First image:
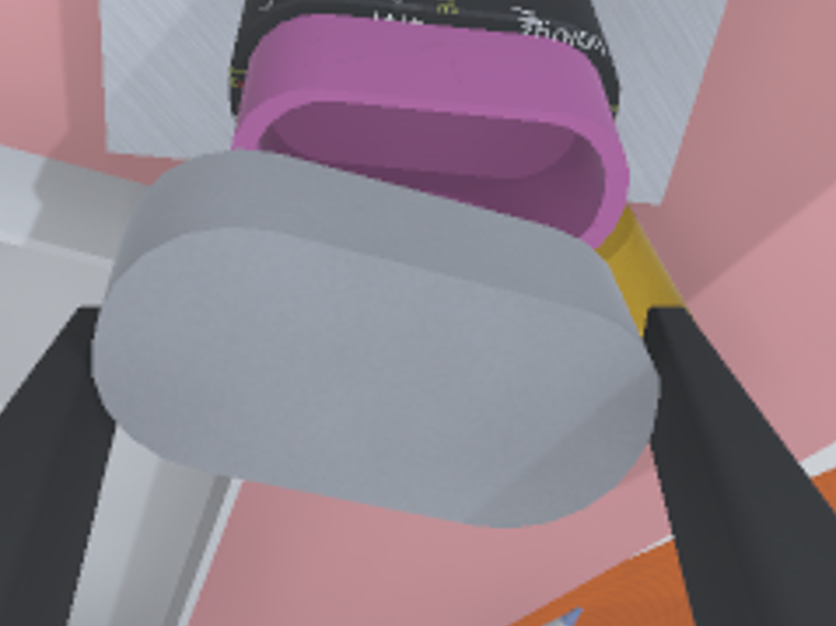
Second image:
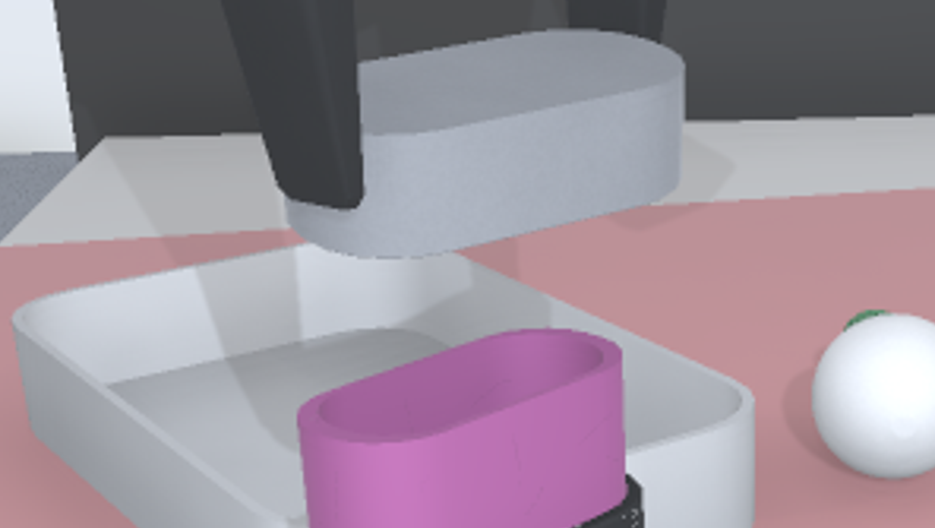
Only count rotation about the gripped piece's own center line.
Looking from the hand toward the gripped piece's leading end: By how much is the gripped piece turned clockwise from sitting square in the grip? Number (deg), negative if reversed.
18.3
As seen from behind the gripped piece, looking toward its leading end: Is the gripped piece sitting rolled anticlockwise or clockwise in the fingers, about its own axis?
clockwise
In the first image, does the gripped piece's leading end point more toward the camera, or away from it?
away
